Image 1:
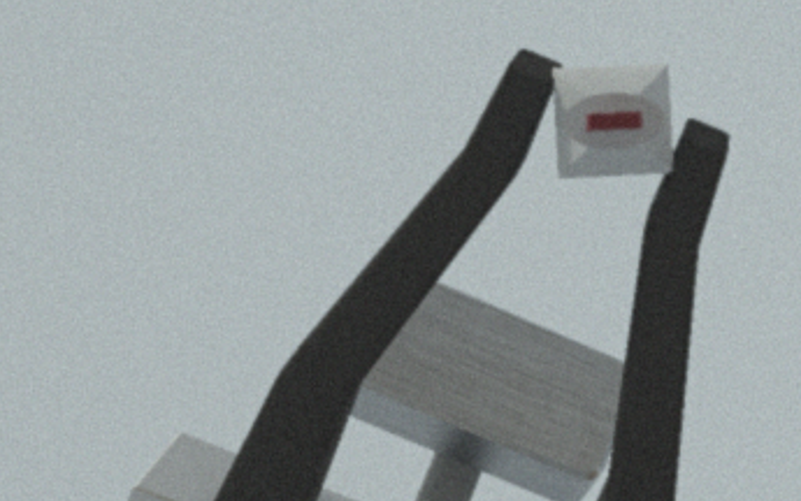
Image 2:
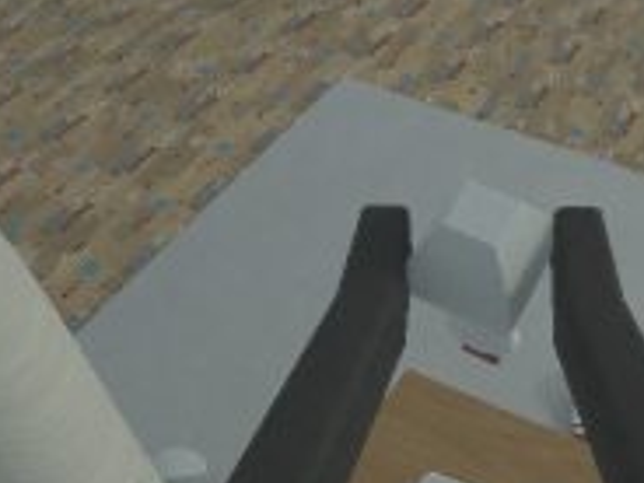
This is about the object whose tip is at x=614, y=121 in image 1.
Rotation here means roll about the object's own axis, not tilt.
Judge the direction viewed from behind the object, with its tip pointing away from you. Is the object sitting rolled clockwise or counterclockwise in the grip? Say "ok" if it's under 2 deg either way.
clockwise
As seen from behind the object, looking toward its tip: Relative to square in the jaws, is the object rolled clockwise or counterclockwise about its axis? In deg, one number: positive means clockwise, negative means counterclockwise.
+25.3
